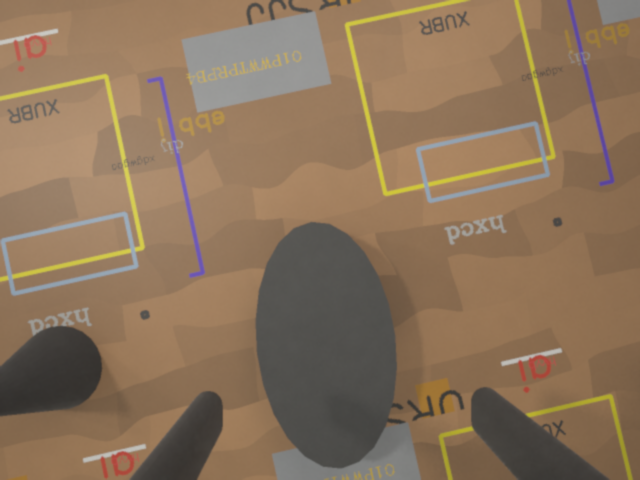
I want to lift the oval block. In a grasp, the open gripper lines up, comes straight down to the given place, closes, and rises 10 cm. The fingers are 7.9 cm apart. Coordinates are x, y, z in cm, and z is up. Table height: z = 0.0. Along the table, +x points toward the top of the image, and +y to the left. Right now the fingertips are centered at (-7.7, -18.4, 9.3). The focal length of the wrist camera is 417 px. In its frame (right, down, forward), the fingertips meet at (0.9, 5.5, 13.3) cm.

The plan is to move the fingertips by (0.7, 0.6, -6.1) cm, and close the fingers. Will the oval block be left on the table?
Yes.

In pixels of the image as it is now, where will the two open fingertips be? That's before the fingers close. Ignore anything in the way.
(240, 348) and (409, 346)

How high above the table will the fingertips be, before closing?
3.3 cm
